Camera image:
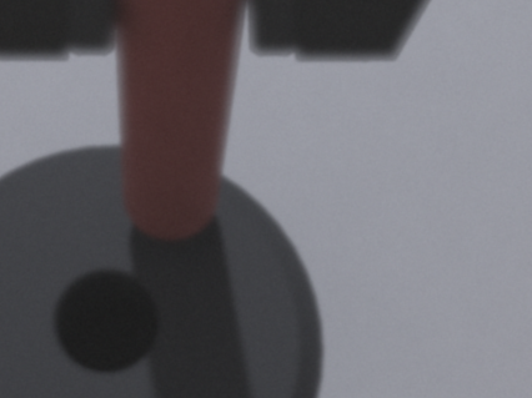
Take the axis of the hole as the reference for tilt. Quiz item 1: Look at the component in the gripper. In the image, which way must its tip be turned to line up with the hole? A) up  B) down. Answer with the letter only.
A
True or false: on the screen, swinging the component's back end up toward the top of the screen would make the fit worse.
True
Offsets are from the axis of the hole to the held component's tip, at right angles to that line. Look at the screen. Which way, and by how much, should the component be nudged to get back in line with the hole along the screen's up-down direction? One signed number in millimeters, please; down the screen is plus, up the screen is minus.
+7.8 mm
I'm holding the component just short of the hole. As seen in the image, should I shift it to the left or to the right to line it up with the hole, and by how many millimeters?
To the left, 4.1 mm
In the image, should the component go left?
Yes
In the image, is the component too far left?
No
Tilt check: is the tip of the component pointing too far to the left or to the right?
left
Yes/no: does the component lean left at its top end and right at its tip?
no
